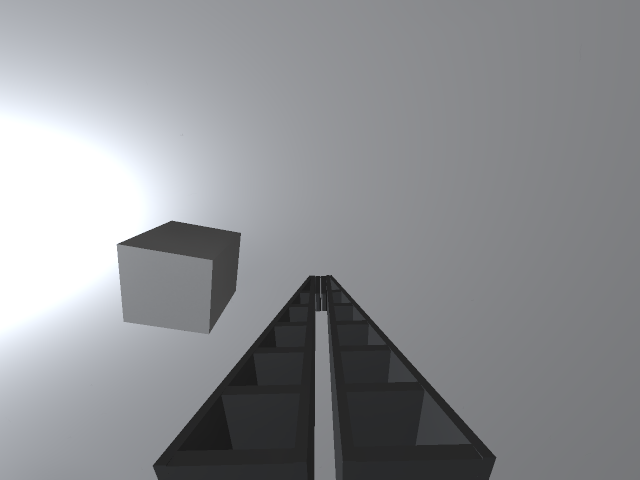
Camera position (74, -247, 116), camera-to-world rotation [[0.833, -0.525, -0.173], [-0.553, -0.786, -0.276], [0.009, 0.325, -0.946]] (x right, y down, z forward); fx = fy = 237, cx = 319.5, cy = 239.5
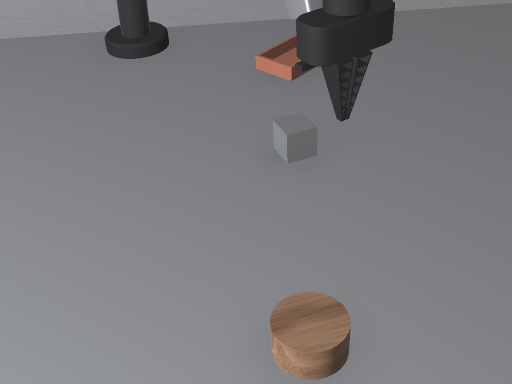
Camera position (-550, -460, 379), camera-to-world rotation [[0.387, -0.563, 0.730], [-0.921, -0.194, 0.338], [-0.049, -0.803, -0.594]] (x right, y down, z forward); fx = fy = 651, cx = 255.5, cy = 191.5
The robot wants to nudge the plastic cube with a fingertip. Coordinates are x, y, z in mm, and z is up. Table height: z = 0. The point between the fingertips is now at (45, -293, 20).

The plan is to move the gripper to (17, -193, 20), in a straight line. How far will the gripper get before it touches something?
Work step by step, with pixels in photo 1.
Path of the gripper's tip: (320, 283) to (102, 117)
Height above the table: 20 mm to 20 mm
Nothing is in the way.
Answer: All the way

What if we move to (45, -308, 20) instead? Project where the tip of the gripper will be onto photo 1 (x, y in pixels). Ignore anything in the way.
(338, 306)
